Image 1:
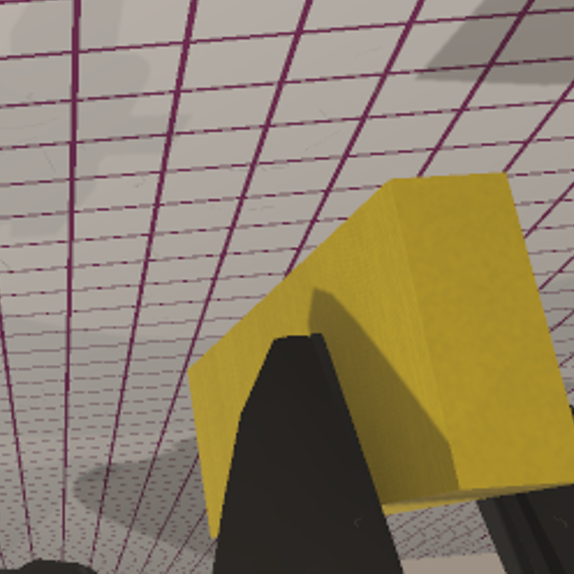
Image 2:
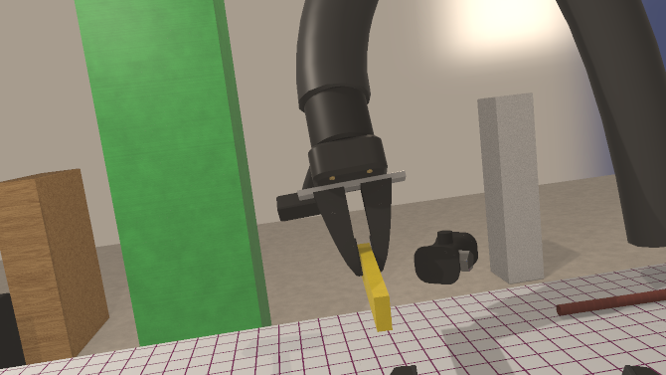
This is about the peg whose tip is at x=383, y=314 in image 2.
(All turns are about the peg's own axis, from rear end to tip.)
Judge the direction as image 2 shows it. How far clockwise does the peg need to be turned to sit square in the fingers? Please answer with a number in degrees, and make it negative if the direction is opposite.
-3.5
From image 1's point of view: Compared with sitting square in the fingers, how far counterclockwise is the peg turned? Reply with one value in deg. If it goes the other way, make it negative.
3.5
